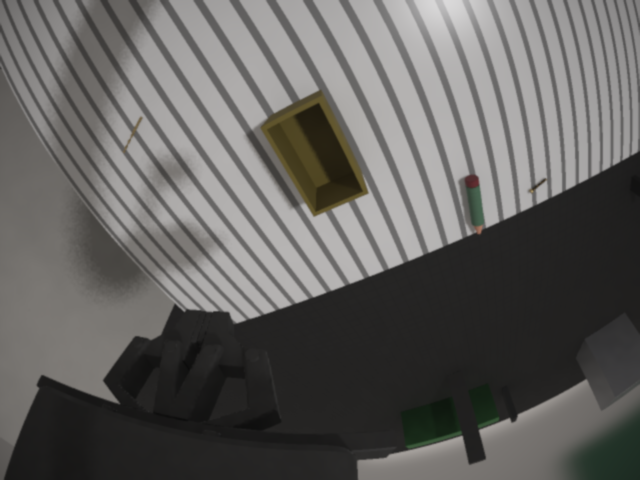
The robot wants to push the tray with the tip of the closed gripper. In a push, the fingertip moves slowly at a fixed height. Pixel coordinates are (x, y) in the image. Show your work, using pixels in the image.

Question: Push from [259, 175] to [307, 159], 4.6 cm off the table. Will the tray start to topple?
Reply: Center of mass: [317, 149]
The push is 4.6 cm up, and the edge of the base is 2.9 cm past the center of mass.
Tipping takes table friction over about 0.6, and most tables have less.
Answer: No.
